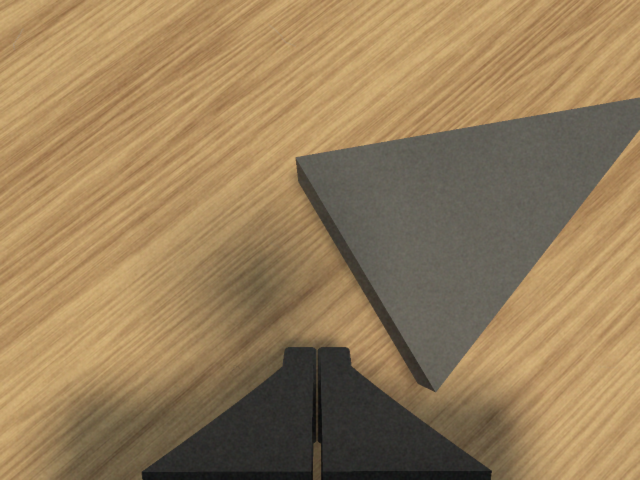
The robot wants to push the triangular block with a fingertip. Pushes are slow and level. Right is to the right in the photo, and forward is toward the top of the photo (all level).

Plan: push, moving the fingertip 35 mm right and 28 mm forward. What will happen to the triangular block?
It slides, and turns counterclockwise by about 10° (seen from above).

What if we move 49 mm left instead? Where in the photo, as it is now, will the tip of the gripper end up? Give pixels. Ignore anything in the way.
(138, 376)
